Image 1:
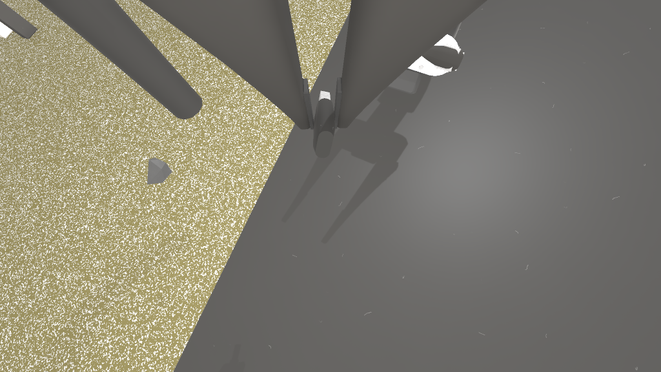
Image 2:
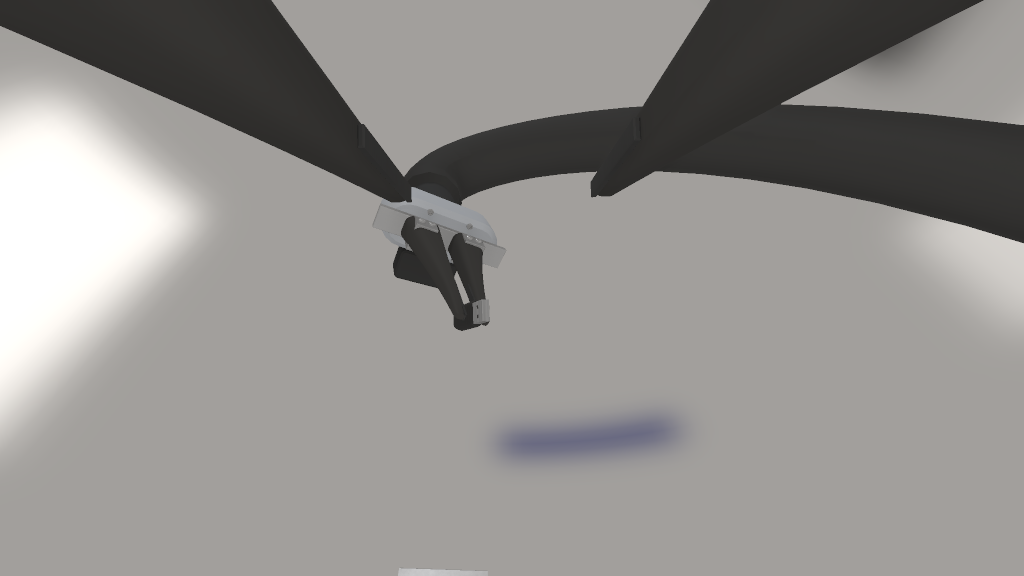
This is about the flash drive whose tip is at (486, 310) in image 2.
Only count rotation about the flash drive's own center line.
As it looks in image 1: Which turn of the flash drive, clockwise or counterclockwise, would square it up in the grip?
Counterclockwise
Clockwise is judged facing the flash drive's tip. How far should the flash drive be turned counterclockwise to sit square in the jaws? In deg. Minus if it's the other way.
-12
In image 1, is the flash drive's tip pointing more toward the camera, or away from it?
Away
